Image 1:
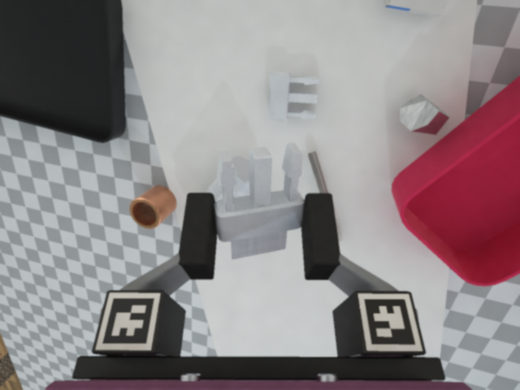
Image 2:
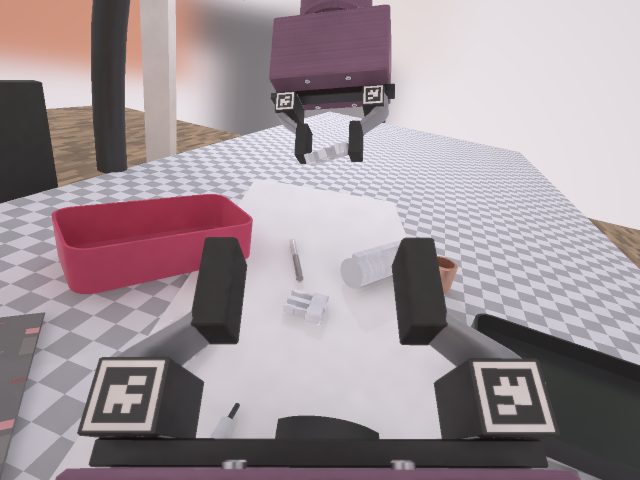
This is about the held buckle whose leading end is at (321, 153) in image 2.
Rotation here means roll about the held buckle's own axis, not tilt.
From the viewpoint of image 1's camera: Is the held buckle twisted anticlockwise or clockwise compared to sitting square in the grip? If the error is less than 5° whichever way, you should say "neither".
anticlockwise

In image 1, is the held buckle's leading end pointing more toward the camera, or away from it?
toward

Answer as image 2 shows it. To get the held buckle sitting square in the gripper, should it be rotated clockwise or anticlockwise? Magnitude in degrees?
clockwise, 15.5°

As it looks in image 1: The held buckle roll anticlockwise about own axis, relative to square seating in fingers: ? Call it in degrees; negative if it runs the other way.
15.5

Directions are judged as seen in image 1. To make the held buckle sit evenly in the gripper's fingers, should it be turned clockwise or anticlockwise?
clockwise
